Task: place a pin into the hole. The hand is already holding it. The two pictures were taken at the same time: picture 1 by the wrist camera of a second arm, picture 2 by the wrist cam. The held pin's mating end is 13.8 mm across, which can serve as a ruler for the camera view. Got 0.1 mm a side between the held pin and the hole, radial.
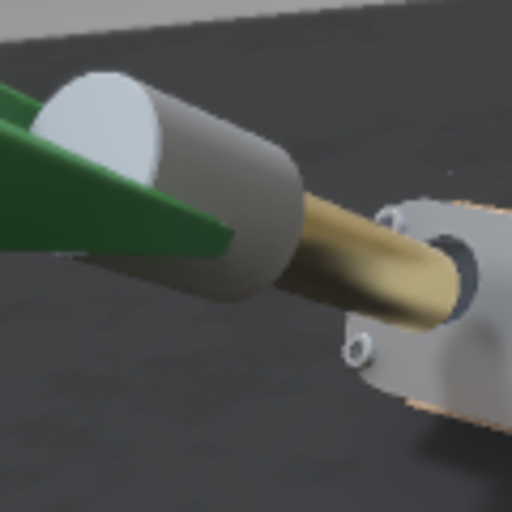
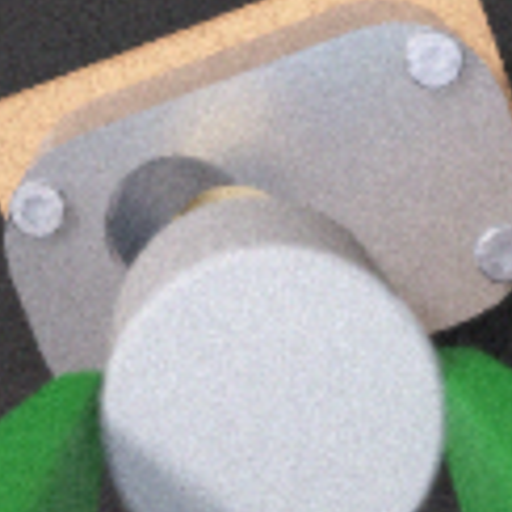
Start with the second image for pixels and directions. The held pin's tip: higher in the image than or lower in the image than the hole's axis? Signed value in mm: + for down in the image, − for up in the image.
+0.2
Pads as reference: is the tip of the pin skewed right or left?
Left
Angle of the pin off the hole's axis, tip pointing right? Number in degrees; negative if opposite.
-2
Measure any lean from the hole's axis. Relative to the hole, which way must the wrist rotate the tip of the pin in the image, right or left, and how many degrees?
Right, 2 degrees
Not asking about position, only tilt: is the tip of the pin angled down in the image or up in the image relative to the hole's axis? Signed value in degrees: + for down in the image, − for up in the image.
+5
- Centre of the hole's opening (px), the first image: (441,281)
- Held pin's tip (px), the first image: (421,290)
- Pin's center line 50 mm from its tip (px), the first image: (198,205)
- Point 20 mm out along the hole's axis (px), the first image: (359,259)
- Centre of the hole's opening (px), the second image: (178,228)
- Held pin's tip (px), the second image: (233,254)
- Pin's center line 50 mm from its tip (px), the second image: (259,359)
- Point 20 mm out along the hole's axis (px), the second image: (172,275)
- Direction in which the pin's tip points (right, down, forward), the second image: [0.00, -0.07, 1.00]
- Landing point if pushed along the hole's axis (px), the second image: (233,230)
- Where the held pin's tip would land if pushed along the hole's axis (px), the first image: (462,300)
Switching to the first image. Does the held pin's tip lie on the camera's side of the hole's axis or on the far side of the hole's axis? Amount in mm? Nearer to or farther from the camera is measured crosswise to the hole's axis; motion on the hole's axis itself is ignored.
Camera's side, 5.4 mm
